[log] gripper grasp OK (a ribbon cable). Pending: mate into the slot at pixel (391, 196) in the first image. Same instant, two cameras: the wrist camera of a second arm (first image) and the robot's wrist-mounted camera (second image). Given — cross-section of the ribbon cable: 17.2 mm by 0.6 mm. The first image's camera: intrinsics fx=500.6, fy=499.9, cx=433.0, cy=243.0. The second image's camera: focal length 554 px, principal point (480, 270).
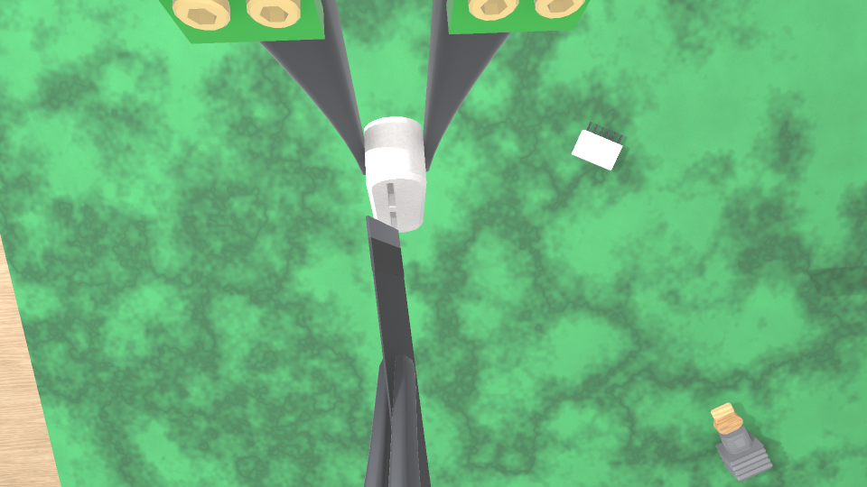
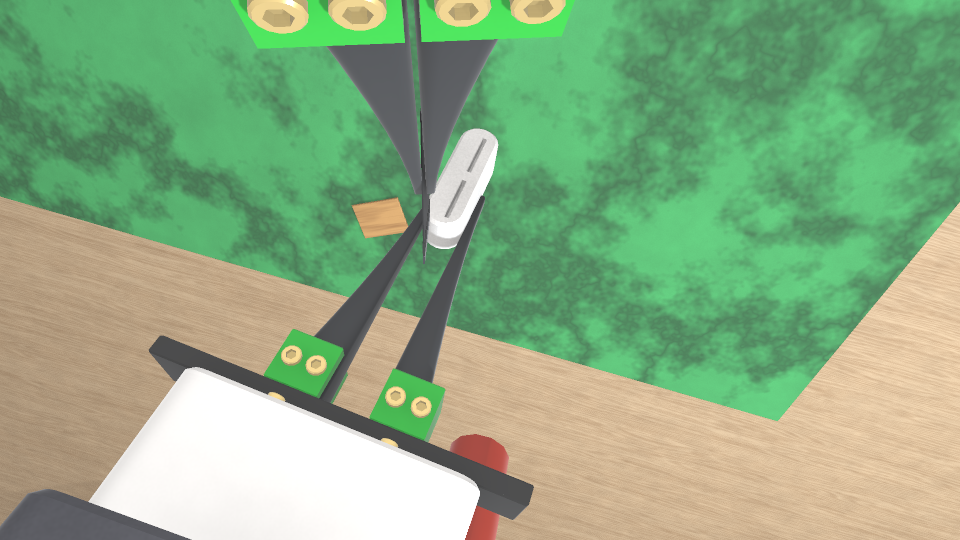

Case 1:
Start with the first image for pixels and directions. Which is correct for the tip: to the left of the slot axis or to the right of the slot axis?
left
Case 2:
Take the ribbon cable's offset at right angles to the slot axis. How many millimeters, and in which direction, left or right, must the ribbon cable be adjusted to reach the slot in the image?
2.1 mm, right
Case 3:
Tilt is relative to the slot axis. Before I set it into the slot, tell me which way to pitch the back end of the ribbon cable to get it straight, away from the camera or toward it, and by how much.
Toward the camera by 5°
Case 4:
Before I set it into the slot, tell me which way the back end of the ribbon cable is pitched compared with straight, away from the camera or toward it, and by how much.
Away from the camera by 5°
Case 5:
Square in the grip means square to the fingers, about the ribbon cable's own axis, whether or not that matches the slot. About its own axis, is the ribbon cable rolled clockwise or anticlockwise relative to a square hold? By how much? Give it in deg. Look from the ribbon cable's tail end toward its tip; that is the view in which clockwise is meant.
clockwise, 9 deg
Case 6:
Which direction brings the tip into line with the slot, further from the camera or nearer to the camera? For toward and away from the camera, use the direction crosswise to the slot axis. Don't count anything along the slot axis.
further
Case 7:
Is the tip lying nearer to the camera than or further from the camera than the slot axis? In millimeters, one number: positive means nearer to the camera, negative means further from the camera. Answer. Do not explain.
31.5
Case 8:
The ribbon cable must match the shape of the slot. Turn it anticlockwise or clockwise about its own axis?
clockwise
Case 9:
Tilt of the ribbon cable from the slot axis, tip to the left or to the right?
left
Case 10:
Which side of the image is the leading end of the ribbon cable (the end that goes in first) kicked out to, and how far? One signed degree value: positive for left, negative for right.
4°
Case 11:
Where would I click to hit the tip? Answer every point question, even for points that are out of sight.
(383, 223)
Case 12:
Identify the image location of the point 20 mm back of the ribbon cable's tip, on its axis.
(396, 325)
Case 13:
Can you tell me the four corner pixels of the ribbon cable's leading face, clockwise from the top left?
(365, 216), (368, 215), (398, 229), (395, 230)
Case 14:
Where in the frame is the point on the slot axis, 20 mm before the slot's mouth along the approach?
(395, 269)
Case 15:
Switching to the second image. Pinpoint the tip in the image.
(426, 241)
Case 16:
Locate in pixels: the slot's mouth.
(455, 198)
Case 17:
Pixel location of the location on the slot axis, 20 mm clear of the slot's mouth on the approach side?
(459, 162)
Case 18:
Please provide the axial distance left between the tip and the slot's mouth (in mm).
17.1 mm
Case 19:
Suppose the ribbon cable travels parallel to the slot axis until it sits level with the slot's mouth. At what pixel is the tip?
(425, 268)
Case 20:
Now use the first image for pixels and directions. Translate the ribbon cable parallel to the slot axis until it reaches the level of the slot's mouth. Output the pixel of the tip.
(378, 143)
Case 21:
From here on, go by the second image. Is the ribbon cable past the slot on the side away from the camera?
No
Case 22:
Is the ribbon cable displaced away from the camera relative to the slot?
No
